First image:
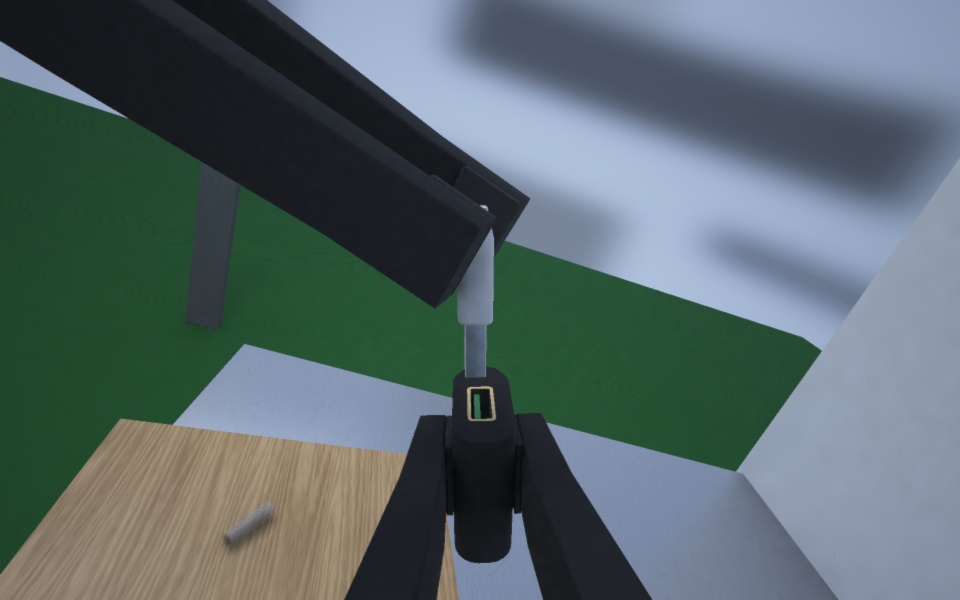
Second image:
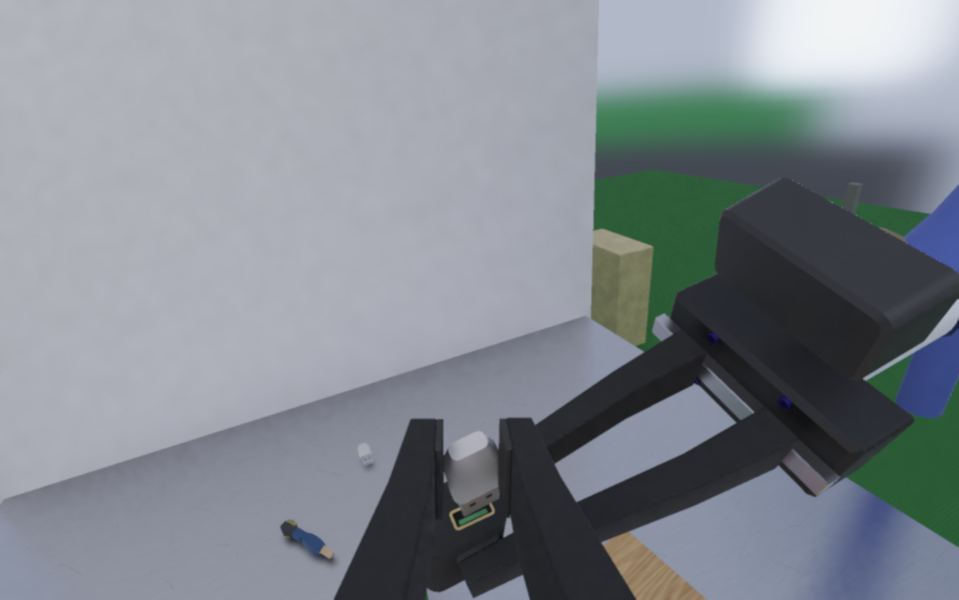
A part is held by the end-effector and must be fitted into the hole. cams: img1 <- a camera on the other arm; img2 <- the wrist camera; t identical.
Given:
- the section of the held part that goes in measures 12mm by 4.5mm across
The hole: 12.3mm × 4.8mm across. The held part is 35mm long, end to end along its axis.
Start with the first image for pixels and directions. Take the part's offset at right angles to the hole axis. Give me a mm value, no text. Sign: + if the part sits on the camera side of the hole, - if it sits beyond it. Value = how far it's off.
1
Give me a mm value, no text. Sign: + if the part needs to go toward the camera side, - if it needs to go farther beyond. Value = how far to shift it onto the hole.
-1
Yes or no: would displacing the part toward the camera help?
No
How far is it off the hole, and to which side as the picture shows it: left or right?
1 mm to the left
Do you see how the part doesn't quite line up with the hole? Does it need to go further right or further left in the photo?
It needs to go further right.
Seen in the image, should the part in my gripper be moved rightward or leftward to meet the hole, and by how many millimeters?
Rightward, 1 mm
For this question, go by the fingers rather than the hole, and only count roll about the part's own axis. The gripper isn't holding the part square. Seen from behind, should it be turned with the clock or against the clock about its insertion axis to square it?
It should be turned with the clock.
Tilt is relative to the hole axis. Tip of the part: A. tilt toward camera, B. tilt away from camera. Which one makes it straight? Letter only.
B
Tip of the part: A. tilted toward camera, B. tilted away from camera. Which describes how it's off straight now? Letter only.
A
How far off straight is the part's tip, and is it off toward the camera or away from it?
7.2°, toward the camera
